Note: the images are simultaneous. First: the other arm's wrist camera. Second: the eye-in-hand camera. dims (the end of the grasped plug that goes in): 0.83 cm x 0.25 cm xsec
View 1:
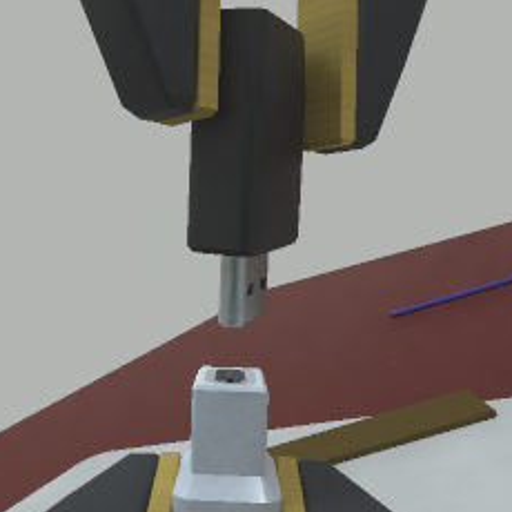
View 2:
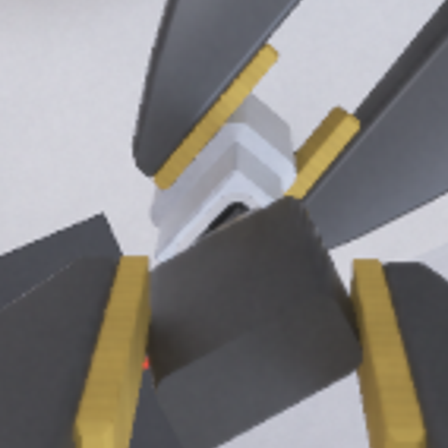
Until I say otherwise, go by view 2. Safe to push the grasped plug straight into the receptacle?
Not yet. Swing the grasped plug's tail end 5° left and 8° away from the camera, pivoting on its tip. Twist it 21° counterclockwise, as seen from its tail end. Move the grasped plug 1.2 mm left and 3.3 mm away from the camera. Then push it straight in.
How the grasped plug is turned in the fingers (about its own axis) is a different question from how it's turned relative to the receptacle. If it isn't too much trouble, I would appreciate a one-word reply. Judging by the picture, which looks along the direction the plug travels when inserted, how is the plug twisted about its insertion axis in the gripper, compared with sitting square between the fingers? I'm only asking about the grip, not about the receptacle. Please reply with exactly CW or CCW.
CCW
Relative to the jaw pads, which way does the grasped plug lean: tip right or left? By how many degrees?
5° left
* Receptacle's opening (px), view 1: (230, 375)
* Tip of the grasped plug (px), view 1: (242, 318)
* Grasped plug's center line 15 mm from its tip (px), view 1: (250, 161)
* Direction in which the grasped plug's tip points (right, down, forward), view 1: [-0.04, 0.99, 0.12]
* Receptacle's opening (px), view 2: (218, 235)
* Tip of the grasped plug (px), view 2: (231, 234)
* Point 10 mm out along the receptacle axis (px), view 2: (214, 286)
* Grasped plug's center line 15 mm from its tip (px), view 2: (244, 298)
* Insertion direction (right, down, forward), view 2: [0.03, -0.19, 0.98]
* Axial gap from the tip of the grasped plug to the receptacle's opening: 6.0 mm
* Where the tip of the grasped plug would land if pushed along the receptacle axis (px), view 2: (232, 206)
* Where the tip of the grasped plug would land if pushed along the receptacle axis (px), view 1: (241, 381)
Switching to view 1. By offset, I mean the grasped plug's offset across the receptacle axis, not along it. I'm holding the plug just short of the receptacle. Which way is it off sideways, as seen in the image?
Right.
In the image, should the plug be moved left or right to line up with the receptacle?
Left
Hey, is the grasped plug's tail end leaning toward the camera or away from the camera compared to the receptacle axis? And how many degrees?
9° toward
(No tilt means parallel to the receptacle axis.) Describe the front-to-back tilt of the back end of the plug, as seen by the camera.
Leaning toward the camera
